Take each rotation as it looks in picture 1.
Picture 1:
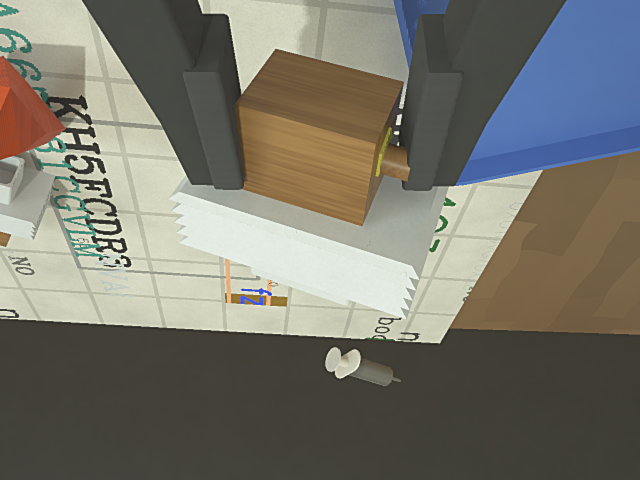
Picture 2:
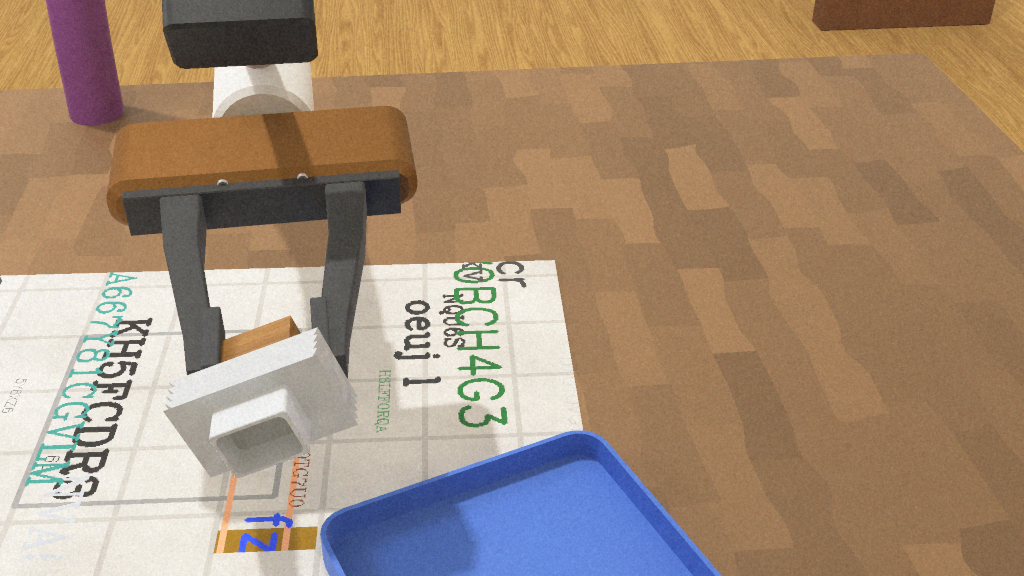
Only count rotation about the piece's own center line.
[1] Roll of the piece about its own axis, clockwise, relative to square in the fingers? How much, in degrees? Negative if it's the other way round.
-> 20
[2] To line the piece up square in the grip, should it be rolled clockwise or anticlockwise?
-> Anticlockwise
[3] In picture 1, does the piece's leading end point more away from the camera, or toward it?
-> Away
